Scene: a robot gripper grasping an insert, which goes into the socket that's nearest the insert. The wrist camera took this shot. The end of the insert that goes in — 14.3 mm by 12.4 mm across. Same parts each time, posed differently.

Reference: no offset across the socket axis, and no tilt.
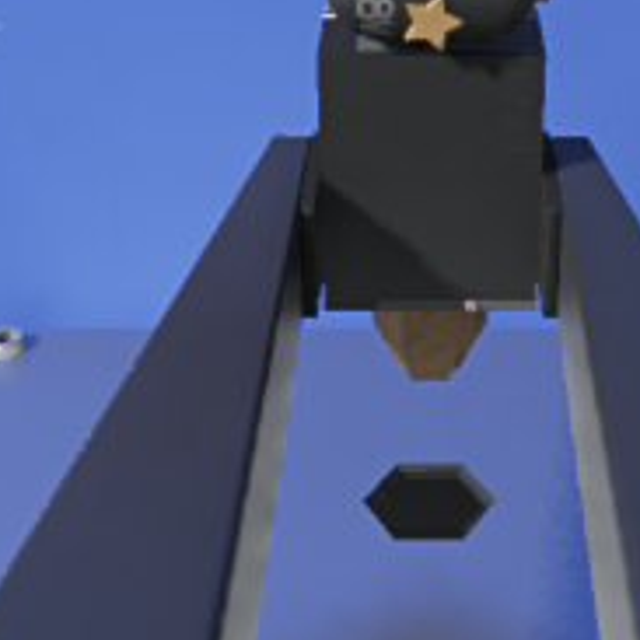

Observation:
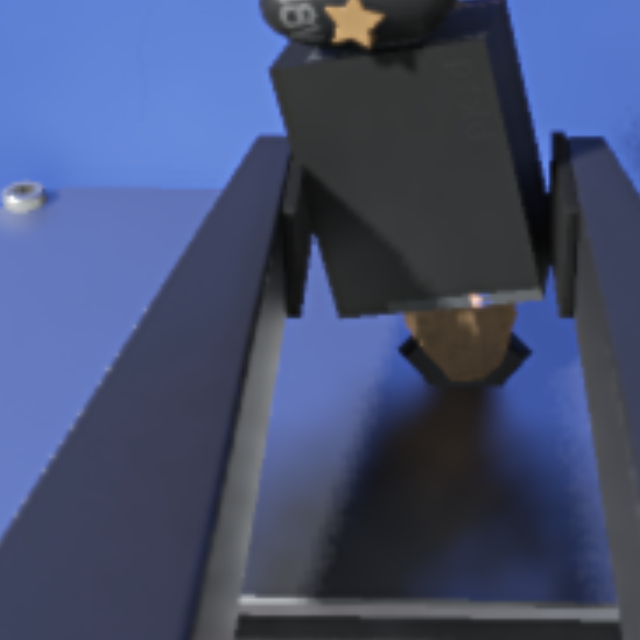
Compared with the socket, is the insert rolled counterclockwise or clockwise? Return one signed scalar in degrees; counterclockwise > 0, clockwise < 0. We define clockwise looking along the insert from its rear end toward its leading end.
-11
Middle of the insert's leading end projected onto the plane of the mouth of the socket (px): (472, 372)

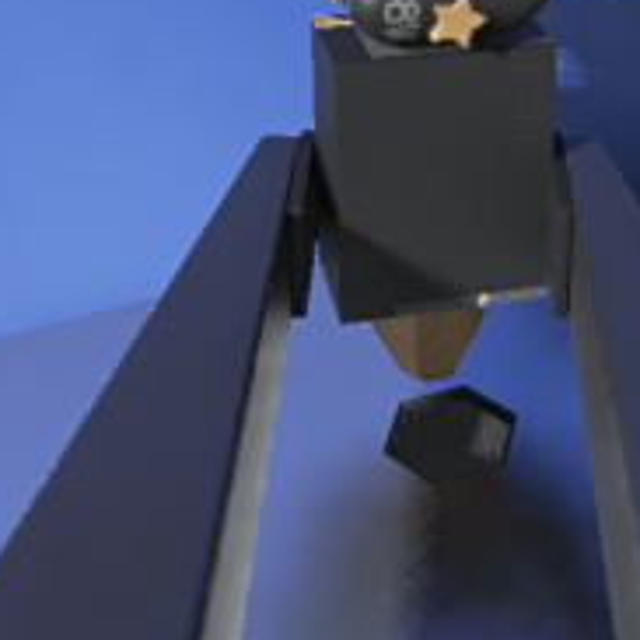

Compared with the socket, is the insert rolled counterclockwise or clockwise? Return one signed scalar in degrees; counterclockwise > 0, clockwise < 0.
-3
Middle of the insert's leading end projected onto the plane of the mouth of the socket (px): (432, 396)

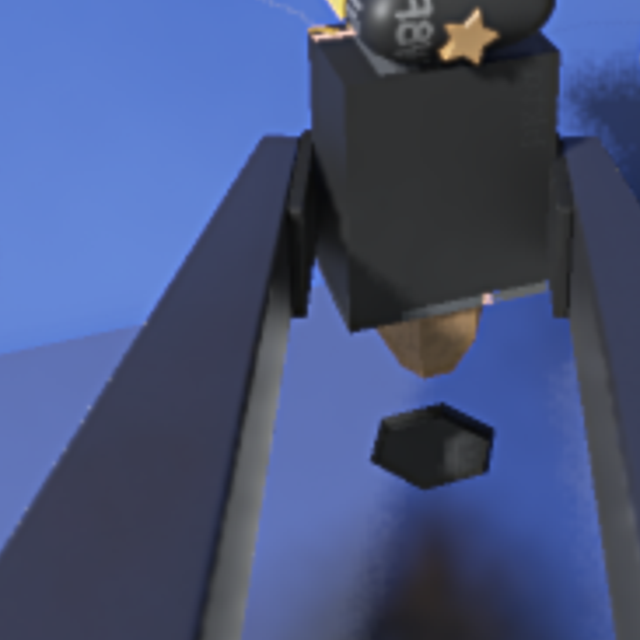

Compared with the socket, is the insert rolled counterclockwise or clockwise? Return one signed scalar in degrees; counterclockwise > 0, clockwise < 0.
-2
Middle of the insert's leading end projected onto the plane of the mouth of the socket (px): (429, 436)
